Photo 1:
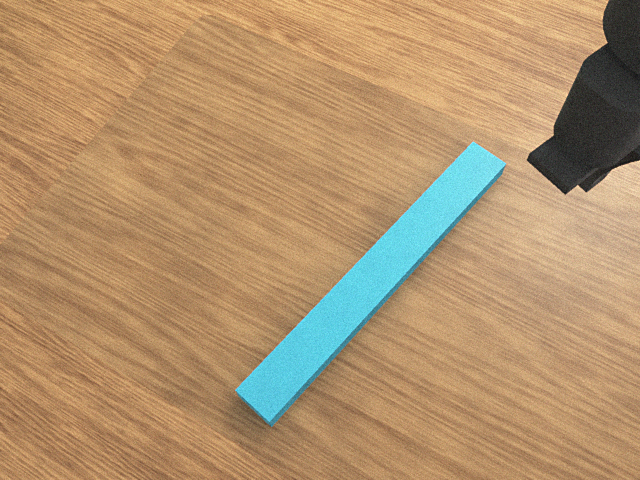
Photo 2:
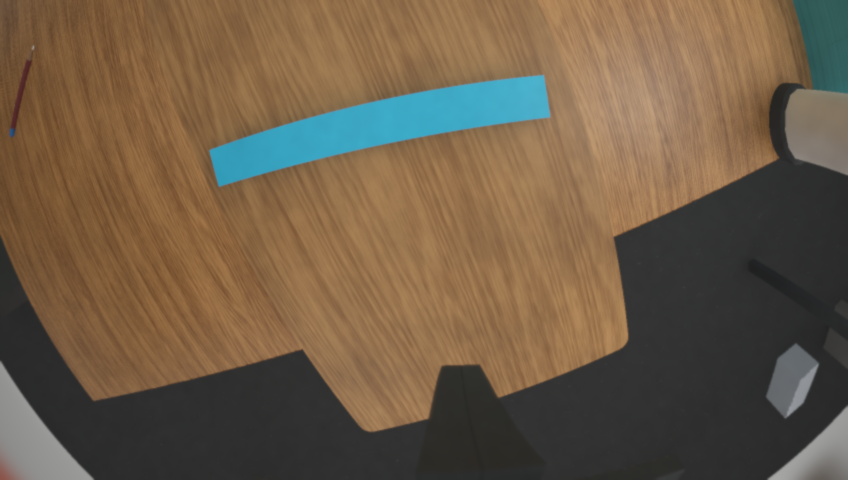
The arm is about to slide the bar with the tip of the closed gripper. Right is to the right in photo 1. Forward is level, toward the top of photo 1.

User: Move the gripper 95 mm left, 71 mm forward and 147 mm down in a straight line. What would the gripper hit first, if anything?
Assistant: Nothing
